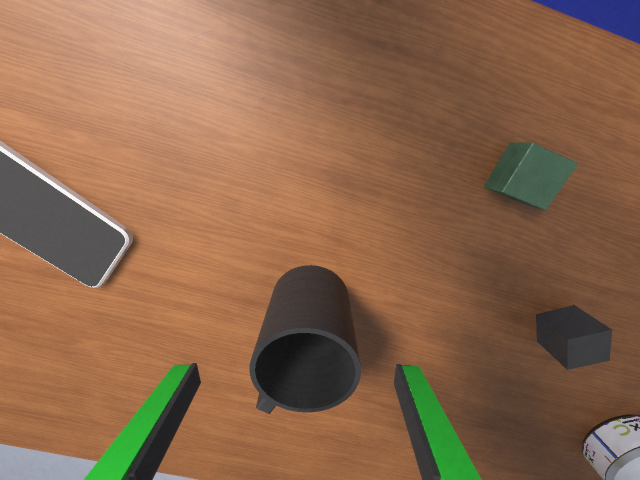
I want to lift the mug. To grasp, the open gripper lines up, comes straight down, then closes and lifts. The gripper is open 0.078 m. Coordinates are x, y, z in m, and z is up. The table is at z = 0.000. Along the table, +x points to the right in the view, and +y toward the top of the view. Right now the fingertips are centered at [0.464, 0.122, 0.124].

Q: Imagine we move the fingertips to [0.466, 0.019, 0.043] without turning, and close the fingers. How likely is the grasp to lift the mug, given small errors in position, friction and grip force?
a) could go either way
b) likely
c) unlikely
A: a
